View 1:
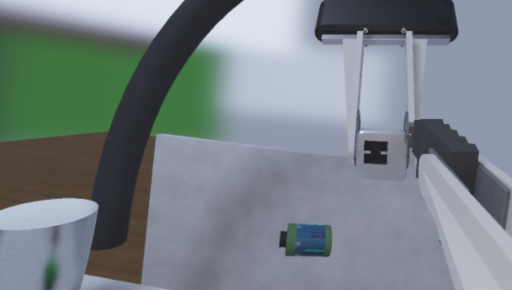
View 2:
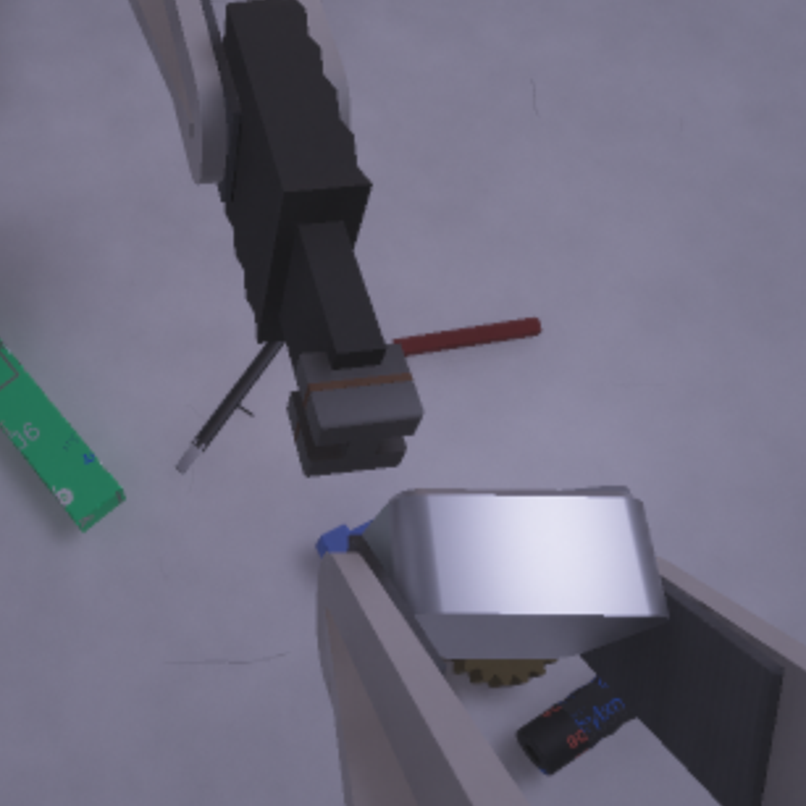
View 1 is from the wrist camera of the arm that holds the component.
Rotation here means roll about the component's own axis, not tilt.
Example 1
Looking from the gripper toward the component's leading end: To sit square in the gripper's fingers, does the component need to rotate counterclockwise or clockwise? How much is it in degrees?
0°

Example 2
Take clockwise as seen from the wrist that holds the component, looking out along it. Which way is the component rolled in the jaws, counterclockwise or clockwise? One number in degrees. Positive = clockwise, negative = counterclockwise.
0

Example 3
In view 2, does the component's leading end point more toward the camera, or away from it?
Toward
